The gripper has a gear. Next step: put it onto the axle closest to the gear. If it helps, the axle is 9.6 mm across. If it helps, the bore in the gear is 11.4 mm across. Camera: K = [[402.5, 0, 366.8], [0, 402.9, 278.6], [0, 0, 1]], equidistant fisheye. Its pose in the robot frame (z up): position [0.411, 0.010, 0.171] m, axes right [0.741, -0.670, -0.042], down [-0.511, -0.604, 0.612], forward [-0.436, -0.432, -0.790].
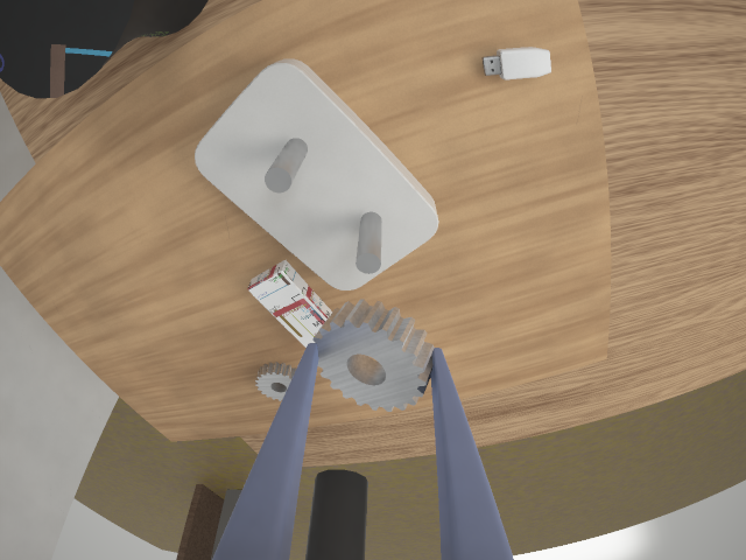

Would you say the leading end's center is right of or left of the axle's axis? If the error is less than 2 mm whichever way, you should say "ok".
right
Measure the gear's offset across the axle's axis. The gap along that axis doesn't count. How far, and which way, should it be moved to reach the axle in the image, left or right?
4.8 mm left
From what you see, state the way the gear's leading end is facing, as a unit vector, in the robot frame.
[0.22, -0.28, -0.94]
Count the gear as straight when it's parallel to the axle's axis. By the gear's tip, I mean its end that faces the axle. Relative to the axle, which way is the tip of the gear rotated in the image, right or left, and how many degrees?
Right, 20 degrees
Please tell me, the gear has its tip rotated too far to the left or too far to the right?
Too far to the right.
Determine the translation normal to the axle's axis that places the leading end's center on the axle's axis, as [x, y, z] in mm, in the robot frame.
[-6.1, 0.5, 0.0]
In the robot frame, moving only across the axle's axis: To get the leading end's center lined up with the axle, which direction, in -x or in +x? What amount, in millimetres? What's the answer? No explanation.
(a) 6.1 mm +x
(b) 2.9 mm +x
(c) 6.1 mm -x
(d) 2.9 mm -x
c
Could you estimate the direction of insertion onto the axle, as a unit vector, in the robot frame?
[0.00, 0.00, -1.00]
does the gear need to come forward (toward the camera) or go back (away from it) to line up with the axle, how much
back, 3.8 mm
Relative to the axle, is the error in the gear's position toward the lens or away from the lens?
Toward the lens
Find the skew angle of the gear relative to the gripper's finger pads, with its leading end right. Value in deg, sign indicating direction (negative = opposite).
20
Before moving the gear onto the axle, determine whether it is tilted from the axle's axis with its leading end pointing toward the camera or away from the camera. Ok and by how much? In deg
away, 3 degrees
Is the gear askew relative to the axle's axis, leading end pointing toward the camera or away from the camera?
away
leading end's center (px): (379, 347)
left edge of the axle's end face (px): (355, 263)
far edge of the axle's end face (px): (368, 273)
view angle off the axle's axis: 36 degrees
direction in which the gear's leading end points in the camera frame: [0.39, -0.52, 0.76]
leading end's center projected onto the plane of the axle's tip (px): (381, 256)
